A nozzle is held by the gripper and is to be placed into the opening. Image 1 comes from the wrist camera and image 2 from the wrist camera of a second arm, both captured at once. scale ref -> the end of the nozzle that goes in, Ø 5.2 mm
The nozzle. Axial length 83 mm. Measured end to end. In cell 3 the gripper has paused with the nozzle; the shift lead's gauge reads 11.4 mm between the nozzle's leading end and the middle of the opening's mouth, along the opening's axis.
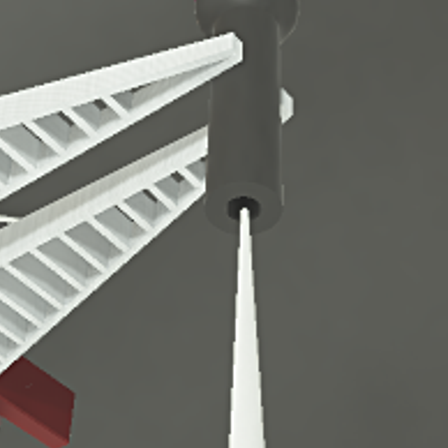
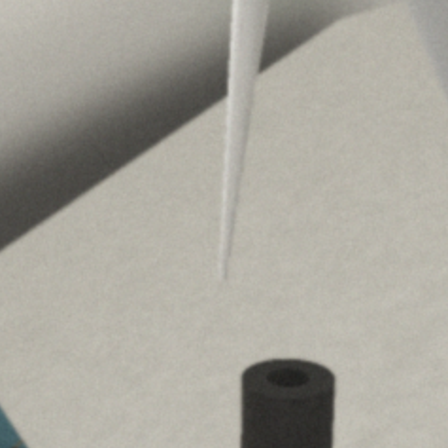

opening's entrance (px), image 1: [243, 209]
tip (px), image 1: [244, 210]
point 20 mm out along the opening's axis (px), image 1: [242, 303]
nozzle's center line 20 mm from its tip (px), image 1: [245, 324]
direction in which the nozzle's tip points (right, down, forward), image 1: [0.00, -0.80, 0.60]
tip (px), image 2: [222, 280]
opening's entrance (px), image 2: [288, 377]
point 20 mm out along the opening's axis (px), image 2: [291, 236]
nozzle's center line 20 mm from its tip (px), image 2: [236, 140]
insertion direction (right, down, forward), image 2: [-0.02, 0.95, 0.31]
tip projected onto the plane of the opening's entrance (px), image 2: [222, 355]
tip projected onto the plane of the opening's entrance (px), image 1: [245, 158]
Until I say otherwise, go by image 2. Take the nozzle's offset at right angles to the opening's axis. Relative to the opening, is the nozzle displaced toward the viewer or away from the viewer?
Away from the viewer
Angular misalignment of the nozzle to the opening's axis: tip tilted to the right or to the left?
left
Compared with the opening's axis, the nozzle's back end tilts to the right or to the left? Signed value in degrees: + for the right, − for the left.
6
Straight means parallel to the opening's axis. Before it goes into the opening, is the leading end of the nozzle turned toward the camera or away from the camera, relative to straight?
away
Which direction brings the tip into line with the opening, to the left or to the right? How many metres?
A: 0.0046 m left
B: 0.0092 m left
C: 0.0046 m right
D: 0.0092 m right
D
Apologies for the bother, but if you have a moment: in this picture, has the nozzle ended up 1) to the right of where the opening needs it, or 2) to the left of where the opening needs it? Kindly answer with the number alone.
2
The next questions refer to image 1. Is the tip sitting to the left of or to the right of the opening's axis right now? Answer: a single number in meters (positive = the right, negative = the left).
0.0002
